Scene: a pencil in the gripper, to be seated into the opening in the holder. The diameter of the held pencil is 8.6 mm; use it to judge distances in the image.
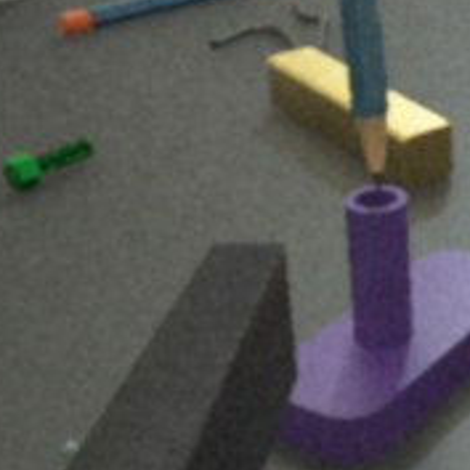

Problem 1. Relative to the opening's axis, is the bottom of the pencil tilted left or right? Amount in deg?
Right, 2°
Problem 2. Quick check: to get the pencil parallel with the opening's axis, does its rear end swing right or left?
Right
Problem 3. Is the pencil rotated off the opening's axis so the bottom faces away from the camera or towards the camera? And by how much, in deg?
Towards, 5°
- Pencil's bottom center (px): (378, 189)
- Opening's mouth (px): (375, 198)
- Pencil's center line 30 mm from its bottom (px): (364, 52)
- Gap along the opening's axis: 1.6 mm
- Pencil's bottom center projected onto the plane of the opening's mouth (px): (379, 196)
